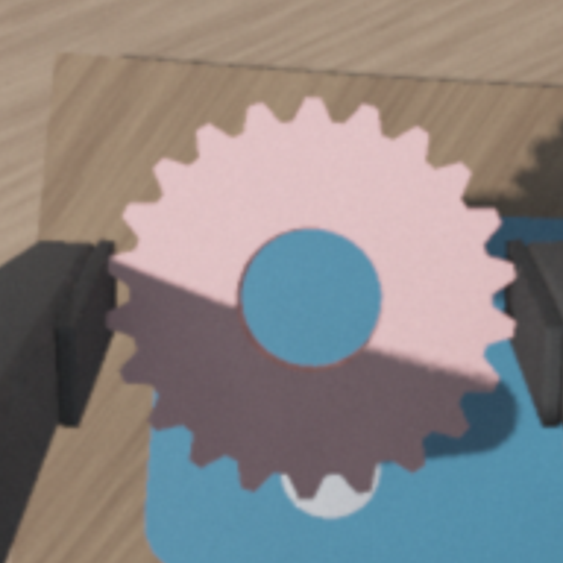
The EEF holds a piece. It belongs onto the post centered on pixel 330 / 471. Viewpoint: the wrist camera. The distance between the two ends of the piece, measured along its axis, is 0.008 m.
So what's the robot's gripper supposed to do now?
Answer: Shift the piece 3 mm right and 27 mm down in the image. Then guide it straight on.
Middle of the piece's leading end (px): (312, 297)
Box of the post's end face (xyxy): [281, 424, 379, 517]
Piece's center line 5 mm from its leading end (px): (310, 298)
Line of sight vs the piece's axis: 3°
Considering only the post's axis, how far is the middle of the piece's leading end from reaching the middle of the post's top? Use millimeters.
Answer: Unclear from nearly end-on: about 23 to 45 mm. A look from the side would settle it.
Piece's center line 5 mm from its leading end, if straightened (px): (312, 299)
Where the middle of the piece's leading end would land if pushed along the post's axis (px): (311, 284)
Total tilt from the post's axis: 2°
